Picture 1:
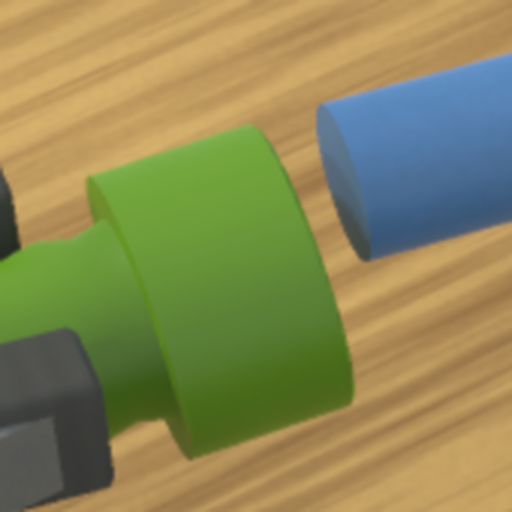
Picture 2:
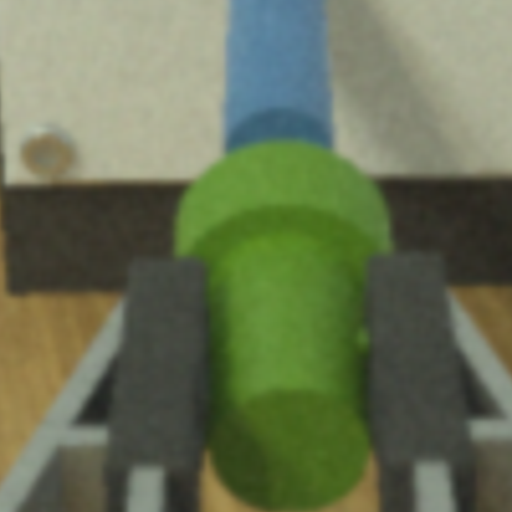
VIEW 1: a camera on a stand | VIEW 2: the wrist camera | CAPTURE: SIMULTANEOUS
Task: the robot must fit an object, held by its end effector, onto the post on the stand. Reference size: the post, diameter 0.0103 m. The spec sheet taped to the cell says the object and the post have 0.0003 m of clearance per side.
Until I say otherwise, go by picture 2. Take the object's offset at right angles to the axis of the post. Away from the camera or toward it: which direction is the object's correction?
Toward the camera.
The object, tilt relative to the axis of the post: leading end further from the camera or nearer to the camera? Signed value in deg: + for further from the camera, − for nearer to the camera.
-3.6
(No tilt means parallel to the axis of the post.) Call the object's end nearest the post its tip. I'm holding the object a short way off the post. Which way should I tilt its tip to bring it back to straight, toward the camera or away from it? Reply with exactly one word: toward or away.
away
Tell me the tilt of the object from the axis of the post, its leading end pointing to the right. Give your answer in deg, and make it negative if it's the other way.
-0.4
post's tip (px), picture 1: (343,183)
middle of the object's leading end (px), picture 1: (302,264)
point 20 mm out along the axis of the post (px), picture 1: (33,268)
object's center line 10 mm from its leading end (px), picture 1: (152,315)
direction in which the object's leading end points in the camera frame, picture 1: [0.90, -0.34, 0.26]
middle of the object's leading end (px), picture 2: (282,230)
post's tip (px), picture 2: (279,159)
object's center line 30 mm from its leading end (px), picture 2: (289,441)
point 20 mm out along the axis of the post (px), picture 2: (281,270)
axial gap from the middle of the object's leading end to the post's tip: 0.003 m
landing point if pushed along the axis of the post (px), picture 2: (282,213)
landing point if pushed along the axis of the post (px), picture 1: (352,250)
